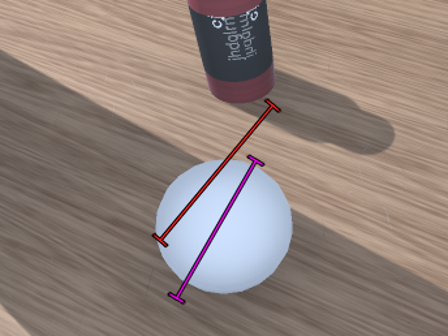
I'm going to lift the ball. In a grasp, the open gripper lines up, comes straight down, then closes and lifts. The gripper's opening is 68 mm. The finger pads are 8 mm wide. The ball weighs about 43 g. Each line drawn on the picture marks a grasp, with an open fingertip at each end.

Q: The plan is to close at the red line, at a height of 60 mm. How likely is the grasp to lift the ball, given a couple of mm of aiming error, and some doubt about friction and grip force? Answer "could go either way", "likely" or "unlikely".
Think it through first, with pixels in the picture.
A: Open fingertips: [160, 240] and [272, 105]
Way in: clear.
Between the pads: nothing. They close 8 mm short of it.
Answer: unlikely
